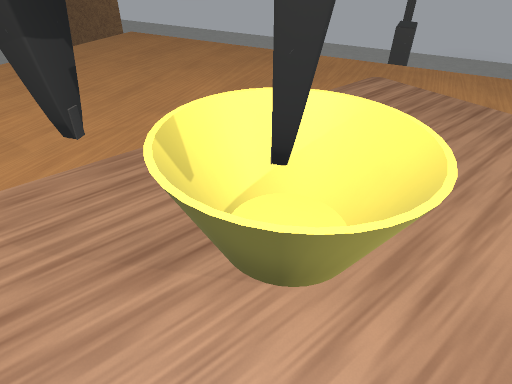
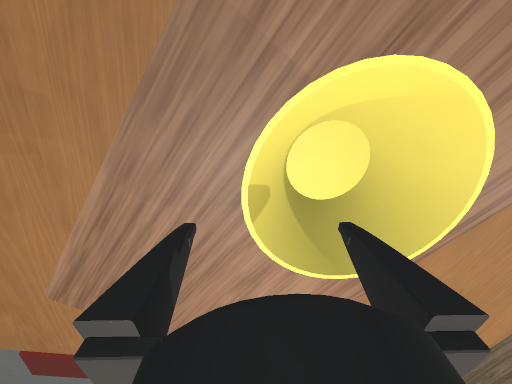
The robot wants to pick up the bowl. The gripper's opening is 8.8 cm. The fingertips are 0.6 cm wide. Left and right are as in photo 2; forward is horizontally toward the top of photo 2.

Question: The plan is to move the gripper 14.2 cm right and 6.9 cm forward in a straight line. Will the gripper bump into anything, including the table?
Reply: Yes.
